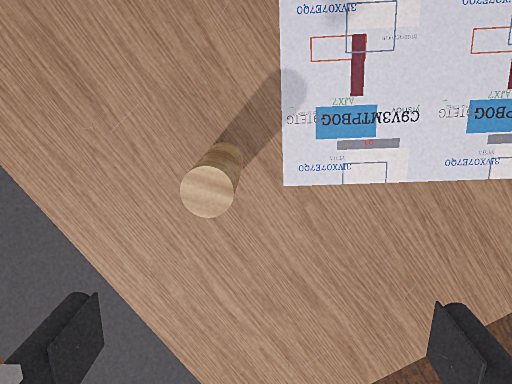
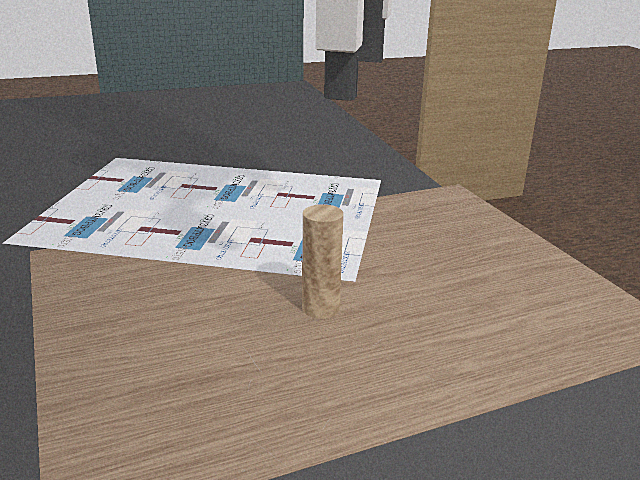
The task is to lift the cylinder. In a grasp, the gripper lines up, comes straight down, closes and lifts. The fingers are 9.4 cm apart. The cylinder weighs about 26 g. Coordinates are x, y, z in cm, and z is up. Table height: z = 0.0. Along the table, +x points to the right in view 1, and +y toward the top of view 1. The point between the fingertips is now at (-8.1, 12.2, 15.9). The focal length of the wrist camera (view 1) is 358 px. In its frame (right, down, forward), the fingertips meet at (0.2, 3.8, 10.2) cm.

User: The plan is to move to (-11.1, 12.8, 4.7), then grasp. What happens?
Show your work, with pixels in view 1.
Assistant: Open fingertips: (134, 189) and (295, 192)
Their height above the table: 4.7 cm
Way in: clear.
The fingers overlap it by 2.8 cm from their tips.
Width at the pads: 2.6 cm
Once gripped, the pads press on it head-on.
Weight: about 26 g
Center of mass: (217, 174), 0.7 cm horizontally from the middle of where it's gripped
The pads can hold that.
Answer: It's held firmly, and lifts cleanly.

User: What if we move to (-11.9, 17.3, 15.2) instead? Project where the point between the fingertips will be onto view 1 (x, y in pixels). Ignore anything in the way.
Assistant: (123, 140)

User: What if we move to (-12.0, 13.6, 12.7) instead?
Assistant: (158, 230)

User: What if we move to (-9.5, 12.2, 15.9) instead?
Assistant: (216, 322)

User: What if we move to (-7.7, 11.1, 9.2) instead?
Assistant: (275, 253)
